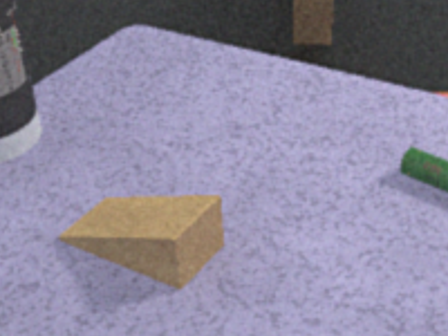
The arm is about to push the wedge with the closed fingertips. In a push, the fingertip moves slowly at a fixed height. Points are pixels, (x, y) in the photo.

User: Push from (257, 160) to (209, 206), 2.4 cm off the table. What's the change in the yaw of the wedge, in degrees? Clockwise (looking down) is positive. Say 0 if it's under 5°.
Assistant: 12
